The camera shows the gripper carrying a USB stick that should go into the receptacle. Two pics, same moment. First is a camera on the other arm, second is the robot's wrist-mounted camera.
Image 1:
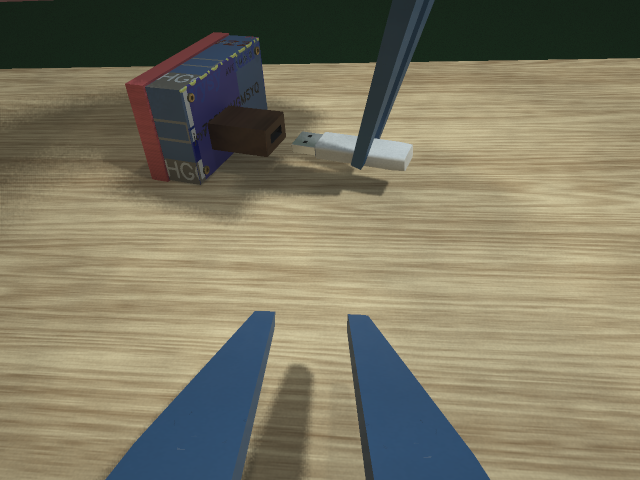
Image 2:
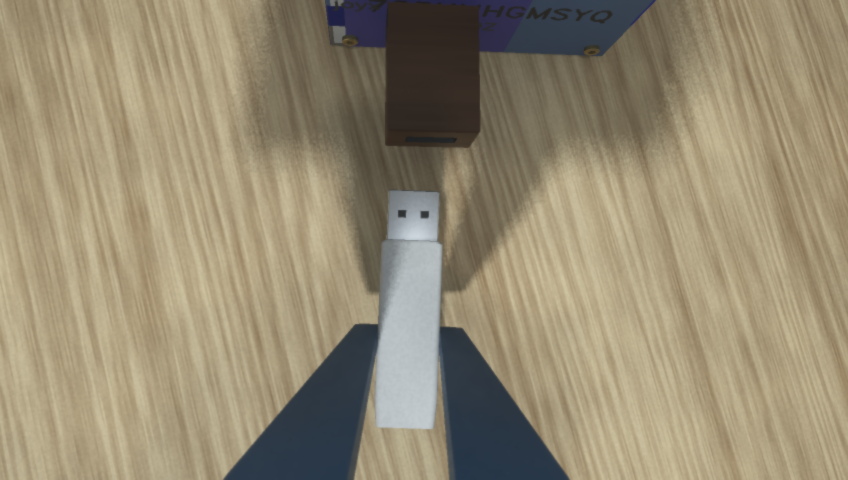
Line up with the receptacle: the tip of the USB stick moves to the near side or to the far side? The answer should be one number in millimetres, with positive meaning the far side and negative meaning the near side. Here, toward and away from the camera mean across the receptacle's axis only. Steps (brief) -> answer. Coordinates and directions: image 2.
Image 2: tip at [414, 192], receptacle at [430, 139]
Image 1: tip at [297, 141], receptacle at [276, 134]
Let g be the gap along the axis, d the offset away from image 2's camera, and s the offset to the right in image 2
s ≈ -4.0 mm
In image 2 it looks 12.2 mm out along the axis: 0.96 g + 0.27 d = 12.2
In image 1 it looks 2.2 mm across the axis (down is positive): 0.83 d - 0.56 s = 2.2
Solving: g = 12.7 mm, d = 0.0 mm
Answer: 0.0
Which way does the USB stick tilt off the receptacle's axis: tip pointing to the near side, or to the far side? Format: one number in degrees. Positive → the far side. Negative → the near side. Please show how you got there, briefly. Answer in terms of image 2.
If it were straight, the USB stick would be seen about 79° from end-on
It's seen about 79° from end-on
Its back end leans 79 - 79 = 0°
Answer: 0
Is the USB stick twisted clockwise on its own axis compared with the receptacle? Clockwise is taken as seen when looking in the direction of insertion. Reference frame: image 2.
no
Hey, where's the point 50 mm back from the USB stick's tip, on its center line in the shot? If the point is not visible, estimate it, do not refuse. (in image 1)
[400, 156]
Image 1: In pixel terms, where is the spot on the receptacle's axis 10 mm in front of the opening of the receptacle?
[295, 136]
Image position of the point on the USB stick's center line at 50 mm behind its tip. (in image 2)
[405, 407]
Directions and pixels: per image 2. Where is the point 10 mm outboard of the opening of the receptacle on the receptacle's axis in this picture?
[431, 180]
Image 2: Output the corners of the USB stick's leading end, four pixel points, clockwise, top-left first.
[388, 189], [439, 191], [439, 194], [389, 192]
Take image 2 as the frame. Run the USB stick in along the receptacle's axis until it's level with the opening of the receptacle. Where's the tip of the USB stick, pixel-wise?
[414, 139]
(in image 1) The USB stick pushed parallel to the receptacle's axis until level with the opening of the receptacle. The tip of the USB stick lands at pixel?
[272, 138]
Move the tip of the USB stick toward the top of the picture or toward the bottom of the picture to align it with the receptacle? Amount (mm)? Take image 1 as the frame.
up, 2.2 mm
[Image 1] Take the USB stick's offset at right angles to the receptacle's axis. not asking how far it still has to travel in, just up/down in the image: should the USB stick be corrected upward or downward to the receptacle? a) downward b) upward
b
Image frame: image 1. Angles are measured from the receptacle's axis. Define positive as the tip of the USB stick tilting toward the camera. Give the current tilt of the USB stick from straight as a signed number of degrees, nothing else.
-2
